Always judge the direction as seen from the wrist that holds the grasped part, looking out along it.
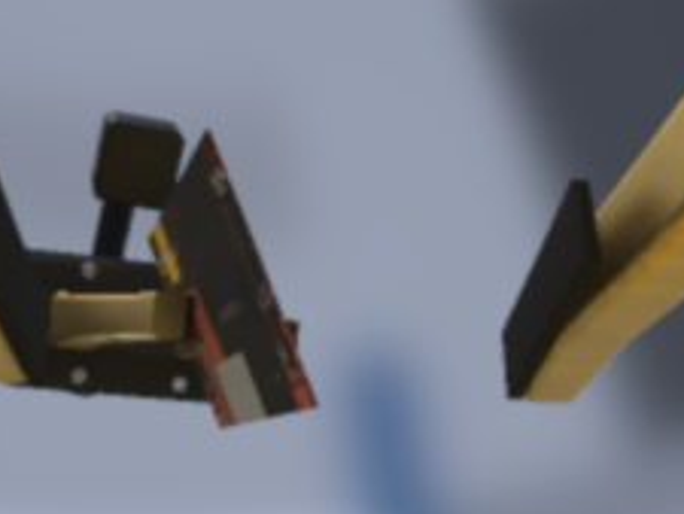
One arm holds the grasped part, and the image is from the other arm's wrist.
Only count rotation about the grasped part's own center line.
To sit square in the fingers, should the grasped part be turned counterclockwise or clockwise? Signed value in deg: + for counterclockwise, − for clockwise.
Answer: +25
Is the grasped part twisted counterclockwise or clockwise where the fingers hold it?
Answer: clockwise
